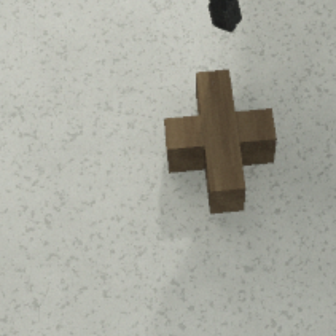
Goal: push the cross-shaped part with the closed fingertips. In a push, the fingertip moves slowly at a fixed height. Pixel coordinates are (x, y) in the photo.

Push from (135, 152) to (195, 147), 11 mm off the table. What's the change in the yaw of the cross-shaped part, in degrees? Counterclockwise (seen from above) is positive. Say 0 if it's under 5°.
0

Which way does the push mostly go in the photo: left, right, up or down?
right
